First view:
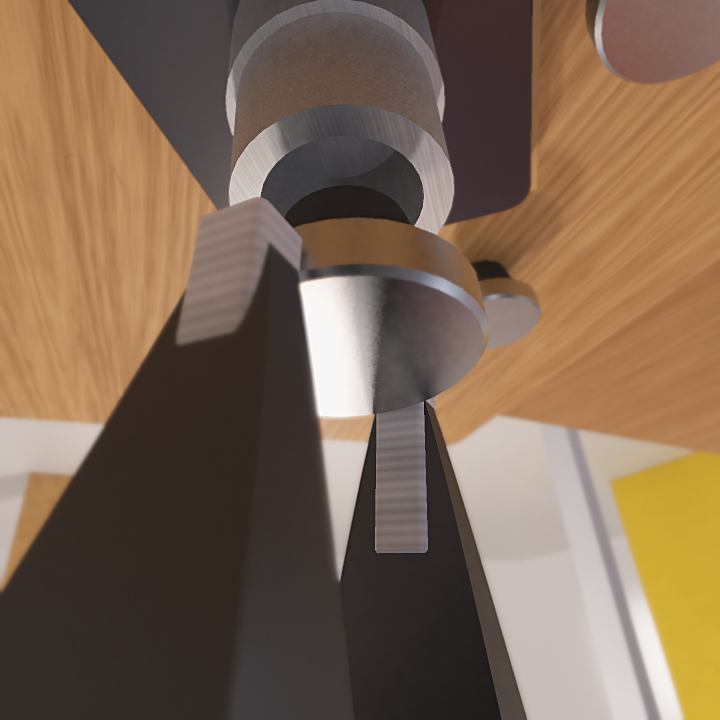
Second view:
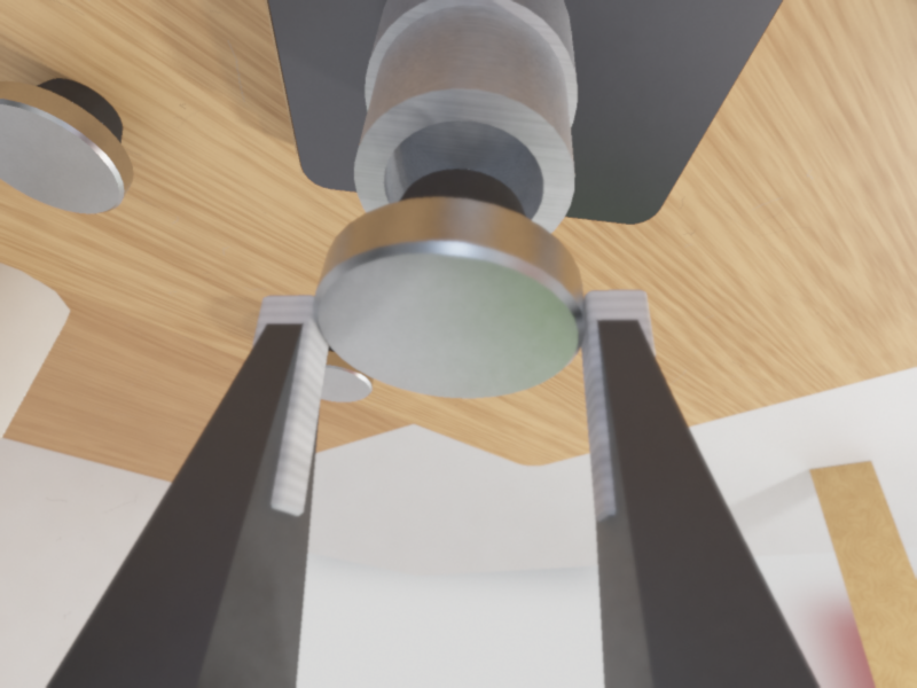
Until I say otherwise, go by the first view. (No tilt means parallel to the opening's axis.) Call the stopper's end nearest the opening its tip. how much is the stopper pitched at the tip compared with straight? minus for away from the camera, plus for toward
-2°
